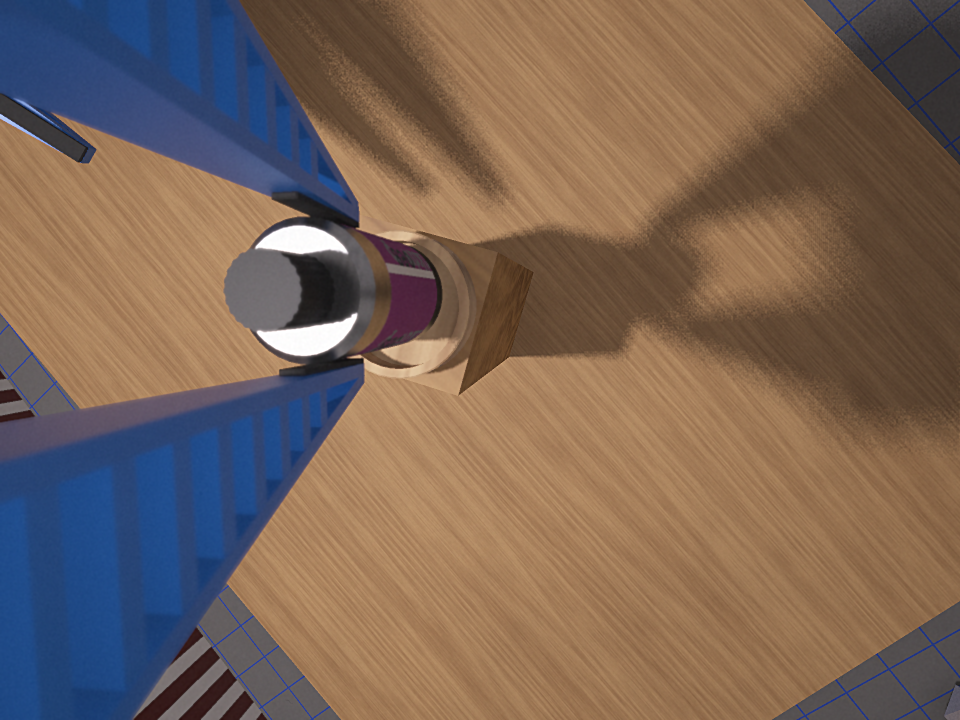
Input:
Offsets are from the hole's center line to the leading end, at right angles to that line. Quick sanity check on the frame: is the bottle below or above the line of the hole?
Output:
Above

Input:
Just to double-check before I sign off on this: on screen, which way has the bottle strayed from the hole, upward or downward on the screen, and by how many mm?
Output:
Upward, 3 mm

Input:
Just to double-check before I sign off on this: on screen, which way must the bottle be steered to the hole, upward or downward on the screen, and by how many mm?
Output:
Downward, 3 mm
